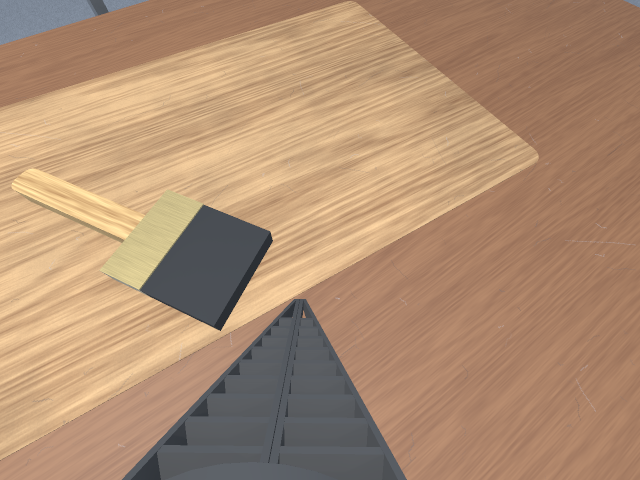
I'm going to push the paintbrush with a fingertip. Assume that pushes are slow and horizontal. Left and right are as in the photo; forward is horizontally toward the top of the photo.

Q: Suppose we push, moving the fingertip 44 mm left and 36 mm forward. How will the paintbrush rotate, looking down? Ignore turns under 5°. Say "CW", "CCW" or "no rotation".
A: CCW

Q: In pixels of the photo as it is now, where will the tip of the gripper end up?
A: (226, 242)
